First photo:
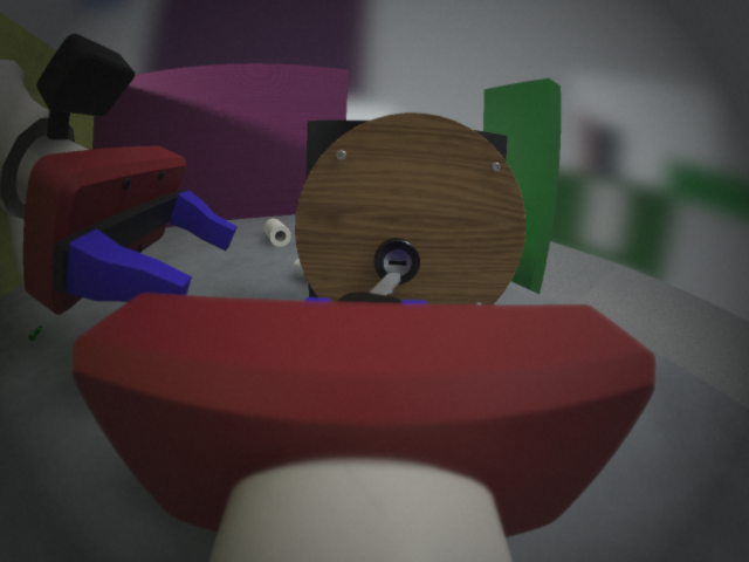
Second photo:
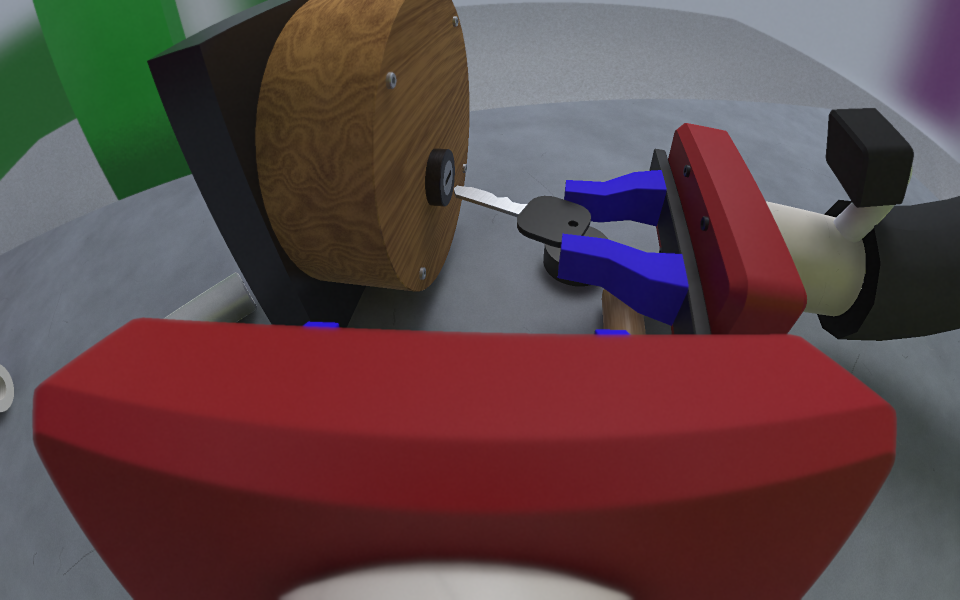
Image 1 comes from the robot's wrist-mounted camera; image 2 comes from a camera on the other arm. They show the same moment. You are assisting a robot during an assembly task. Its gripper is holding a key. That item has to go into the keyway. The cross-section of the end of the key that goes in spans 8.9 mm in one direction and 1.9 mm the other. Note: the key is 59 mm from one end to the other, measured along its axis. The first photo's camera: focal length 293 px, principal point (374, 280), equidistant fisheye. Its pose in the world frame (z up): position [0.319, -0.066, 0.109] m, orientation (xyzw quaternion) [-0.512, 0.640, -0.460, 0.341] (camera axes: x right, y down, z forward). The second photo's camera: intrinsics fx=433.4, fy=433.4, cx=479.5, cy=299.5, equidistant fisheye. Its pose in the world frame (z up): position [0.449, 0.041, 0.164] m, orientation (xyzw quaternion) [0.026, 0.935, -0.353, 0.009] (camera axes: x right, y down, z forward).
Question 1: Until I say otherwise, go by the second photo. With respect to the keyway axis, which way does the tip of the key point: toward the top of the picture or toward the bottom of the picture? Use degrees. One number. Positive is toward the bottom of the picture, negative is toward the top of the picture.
-11
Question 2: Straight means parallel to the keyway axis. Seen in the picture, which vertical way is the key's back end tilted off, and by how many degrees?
Down, 11°
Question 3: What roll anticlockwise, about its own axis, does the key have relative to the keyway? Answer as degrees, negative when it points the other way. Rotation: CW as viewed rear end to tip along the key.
0
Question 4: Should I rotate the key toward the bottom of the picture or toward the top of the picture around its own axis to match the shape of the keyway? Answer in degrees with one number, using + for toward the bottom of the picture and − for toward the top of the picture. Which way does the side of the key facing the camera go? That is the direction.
0
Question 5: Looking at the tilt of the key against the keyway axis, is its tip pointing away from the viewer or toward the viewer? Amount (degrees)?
17° away
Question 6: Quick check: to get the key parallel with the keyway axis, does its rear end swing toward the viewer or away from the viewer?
Away
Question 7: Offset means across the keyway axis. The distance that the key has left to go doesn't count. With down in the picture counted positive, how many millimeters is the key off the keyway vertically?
4.5 mm
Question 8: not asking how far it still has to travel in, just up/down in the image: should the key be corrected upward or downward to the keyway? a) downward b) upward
b
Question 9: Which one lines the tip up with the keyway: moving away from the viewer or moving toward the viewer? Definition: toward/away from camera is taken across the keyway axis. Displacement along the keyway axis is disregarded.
Toward
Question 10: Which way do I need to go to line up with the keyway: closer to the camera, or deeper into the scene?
Closer to the camera.
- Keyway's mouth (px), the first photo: (397, 263)
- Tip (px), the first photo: (397, 274)
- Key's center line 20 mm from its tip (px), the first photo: (386, 287)
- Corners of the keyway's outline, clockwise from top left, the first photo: (388, 260), (406, 261), (406, 265), (388, 265)
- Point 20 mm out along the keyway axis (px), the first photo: (401, 275)
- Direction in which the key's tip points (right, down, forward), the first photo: [0.33, -0.31, 0.89]
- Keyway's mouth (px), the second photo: (448, 177)
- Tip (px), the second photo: (455, 188)
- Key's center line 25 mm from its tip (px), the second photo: (507, 204)
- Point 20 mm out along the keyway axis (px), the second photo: (494, 181)
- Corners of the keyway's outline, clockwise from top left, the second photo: (450, 169), (451, 174), (445, 186), (445, 181)
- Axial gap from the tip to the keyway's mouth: 2.8 mm
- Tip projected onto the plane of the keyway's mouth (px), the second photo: (449, 188)
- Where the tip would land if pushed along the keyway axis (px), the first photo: (397, 272)
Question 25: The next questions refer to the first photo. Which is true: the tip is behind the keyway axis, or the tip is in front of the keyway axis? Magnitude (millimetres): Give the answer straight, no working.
5.2 mm behind
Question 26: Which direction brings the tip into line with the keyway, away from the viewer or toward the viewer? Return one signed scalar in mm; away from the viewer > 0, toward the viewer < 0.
-5.2
